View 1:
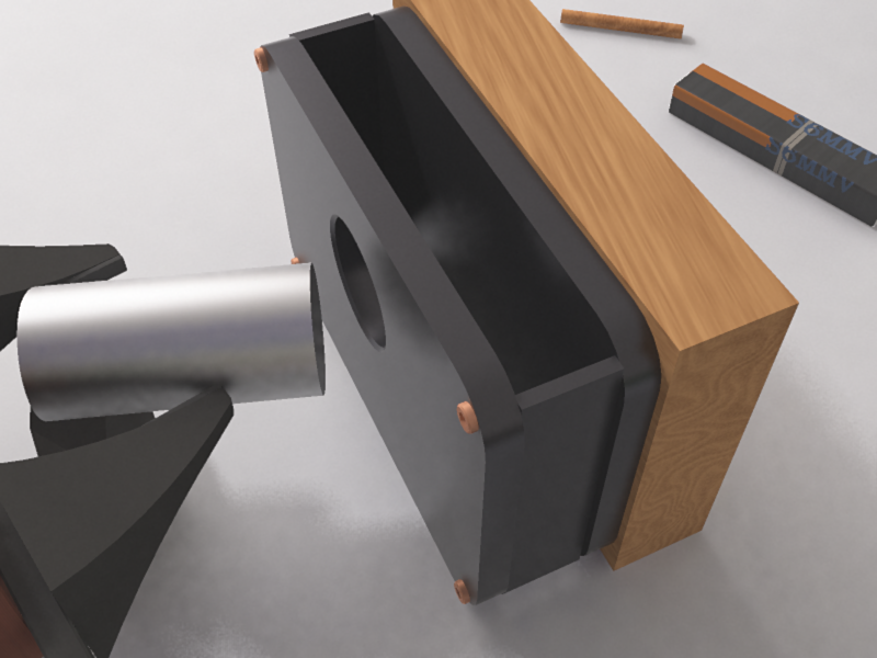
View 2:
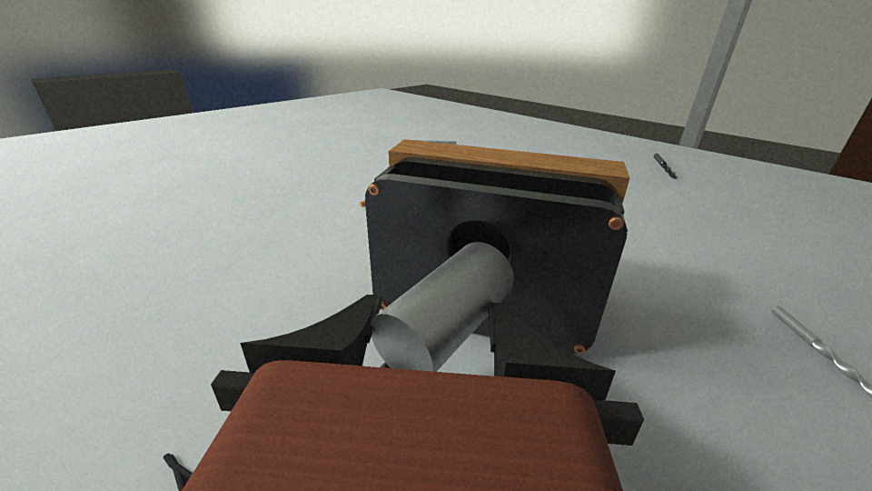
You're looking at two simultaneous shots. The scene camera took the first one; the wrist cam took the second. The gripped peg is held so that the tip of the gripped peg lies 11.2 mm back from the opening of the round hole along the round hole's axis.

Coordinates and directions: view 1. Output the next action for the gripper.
Tilt the gripped peg's rear end 14.4° toward the bottom of the picture and 13.4° toward the viewer, pivoting on its tip. Move the gripped peg 6.1 mm toward the top of the picture and 1.4 mm away from the viewer. Then guide it straight in.
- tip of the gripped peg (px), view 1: (318, 329)
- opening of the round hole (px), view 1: (357, 284)
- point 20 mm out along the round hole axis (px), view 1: (266, 315)
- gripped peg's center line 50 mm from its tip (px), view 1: (72, 351)
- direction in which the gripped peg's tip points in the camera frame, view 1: [0.99, -0.09, 0.04]
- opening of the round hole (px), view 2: (477, 250)
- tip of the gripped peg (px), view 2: (485, 271)
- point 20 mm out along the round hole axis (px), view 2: (468, 274)
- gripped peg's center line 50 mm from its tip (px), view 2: (411, 338)
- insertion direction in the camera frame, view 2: [0.29, -0.49, 0.82]
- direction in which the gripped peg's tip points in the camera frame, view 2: [0.59, -0.42, 0.69]
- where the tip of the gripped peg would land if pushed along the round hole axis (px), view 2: (489, 257)
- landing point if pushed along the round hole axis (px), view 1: (368, 311)
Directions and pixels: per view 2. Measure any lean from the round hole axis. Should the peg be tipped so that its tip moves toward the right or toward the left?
Its tip should move toward the left.
